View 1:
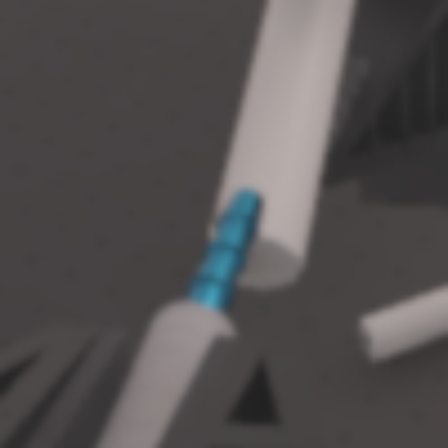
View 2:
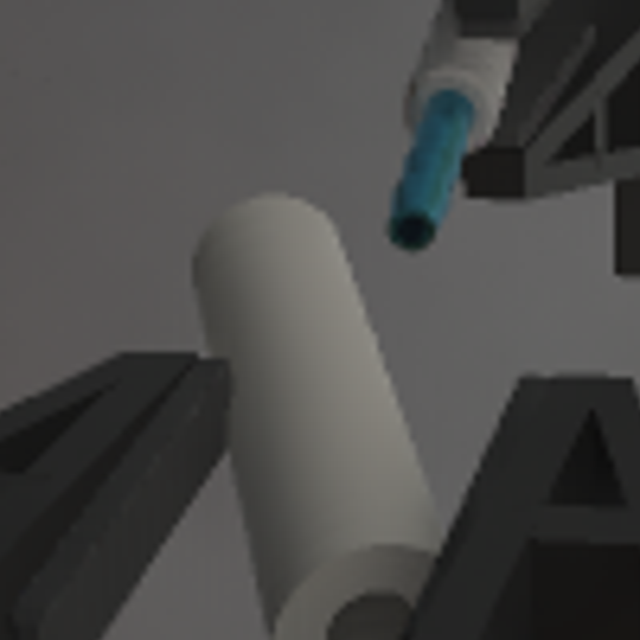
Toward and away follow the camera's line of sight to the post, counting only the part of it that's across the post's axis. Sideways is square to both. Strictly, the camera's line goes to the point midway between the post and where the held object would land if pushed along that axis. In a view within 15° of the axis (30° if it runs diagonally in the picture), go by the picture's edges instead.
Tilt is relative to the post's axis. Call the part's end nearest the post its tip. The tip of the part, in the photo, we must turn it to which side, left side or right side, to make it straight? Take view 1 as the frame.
left
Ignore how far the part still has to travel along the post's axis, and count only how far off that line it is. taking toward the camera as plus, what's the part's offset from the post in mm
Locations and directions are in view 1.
-9 mm
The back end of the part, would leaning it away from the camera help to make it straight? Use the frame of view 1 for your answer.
Yes
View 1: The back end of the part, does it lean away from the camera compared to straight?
No
